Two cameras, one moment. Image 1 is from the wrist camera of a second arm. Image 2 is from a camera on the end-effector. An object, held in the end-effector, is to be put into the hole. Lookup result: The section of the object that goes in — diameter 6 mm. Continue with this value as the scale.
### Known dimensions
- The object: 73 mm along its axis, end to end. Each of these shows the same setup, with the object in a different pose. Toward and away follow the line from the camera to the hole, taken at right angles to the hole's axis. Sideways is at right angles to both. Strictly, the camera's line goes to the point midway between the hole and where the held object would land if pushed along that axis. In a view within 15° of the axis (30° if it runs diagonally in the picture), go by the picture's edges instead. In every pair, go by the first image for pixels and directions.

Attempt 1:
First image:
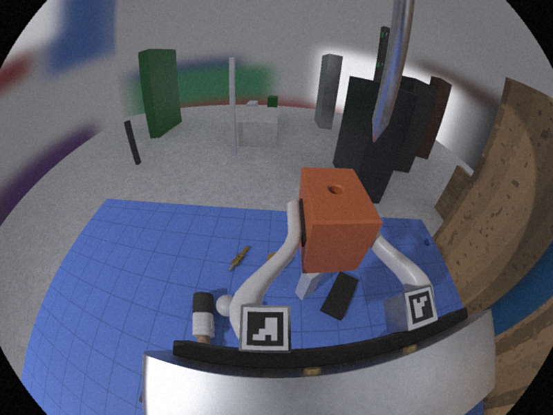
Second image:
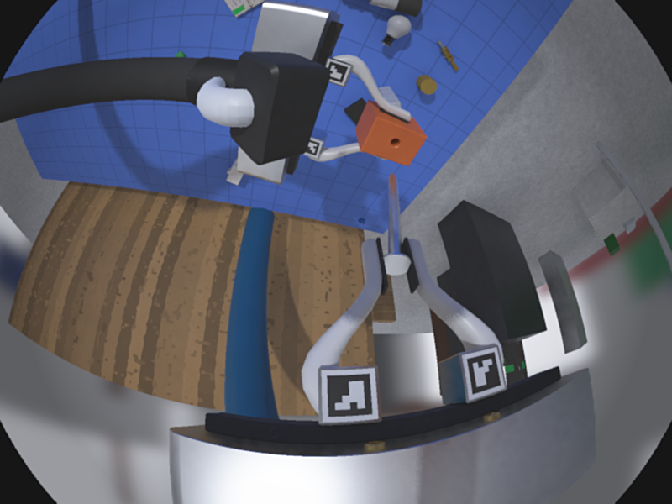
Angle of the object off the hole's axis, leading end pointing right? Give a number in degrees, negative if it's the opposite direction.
-3

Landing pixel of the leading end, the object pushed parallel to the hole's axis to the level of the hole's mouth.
(358, 194)

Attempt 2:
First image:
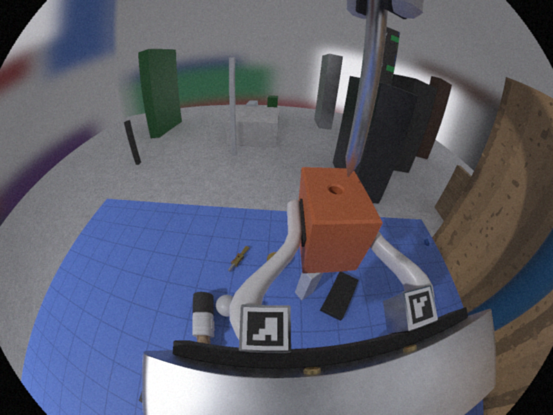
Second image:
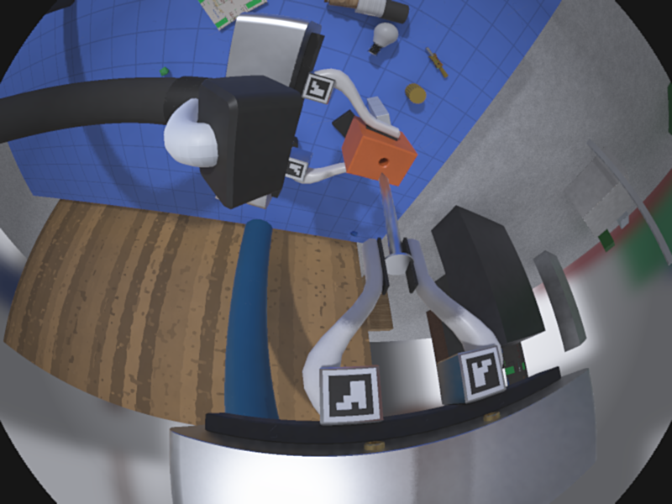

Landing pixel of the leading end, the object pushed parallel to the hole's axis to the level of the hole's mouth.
(344, 191)

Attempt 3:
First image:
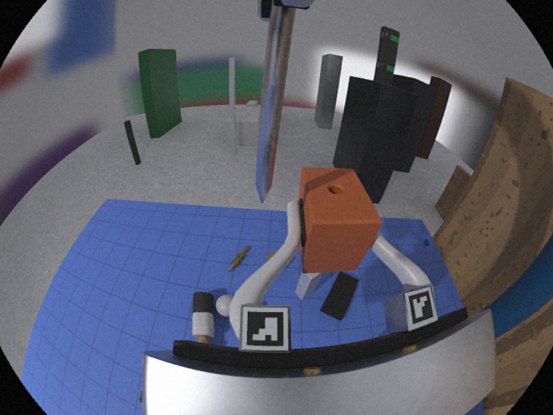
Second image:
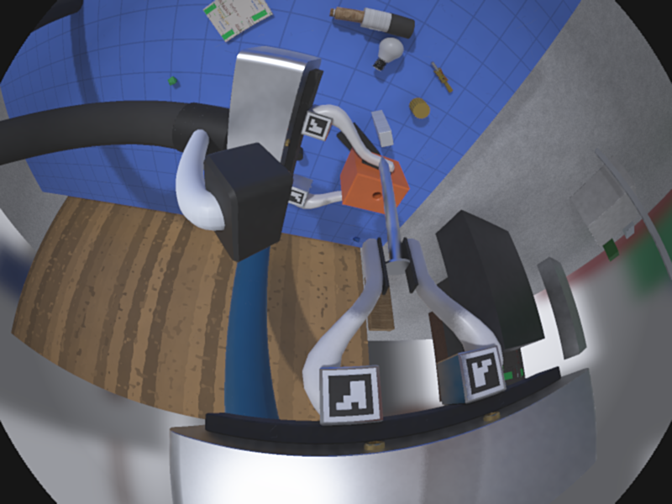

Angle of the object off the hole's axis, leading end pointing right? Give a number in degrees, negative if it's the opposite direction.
-7

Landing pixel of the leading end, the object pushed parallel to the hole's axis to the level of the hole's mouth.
(262, 206)

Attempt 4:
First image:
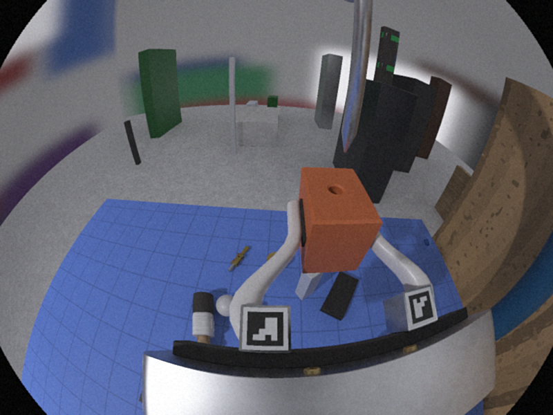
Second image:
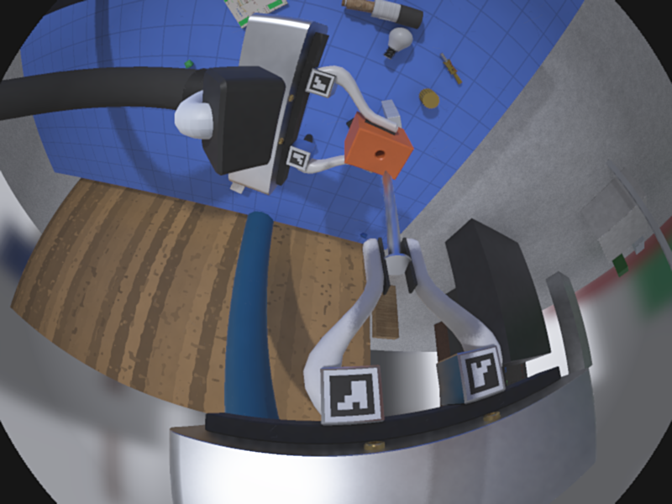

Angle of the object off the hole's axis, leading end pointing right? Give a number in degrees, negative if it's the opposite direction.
-1

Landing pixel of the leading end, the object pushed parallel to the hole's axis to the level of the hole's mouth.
(337, 186)

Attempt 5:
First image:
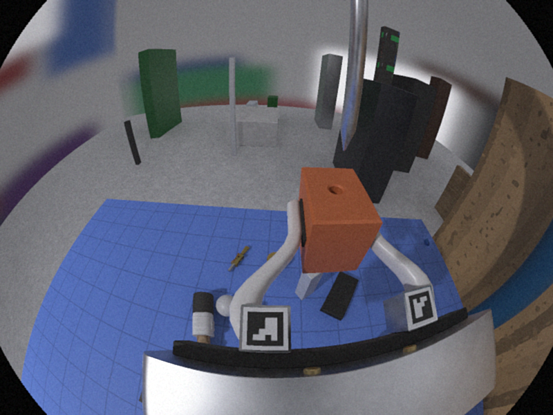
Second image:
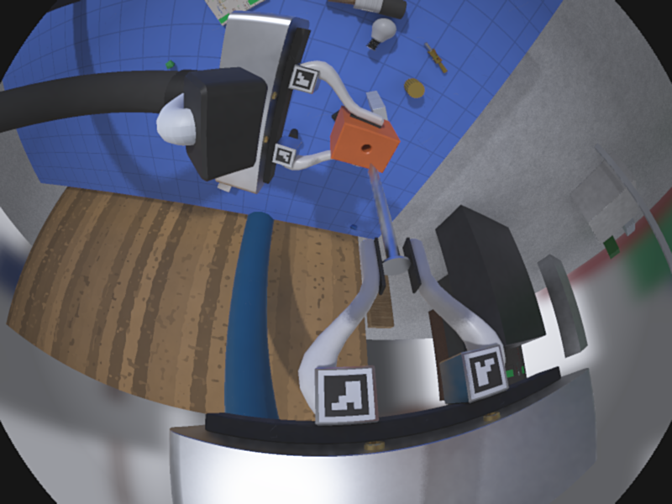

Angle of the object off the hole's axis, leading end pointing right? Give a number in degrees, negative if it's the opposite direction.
0

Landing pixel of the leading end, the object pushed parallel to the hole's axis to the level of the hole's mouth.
(336, 188)

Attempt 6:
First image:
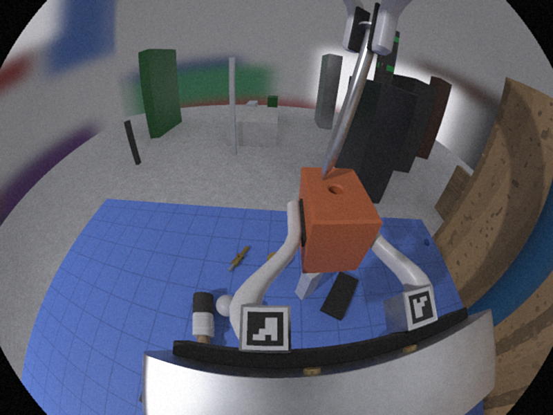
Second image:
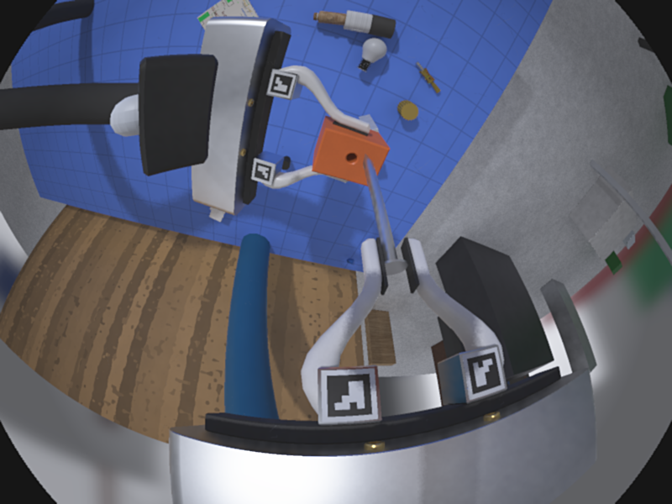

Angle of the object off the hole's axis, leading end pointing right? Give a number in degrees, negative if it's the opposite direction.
-11

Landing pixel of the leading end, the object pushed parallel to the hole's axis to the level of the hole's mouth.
(321, 180)
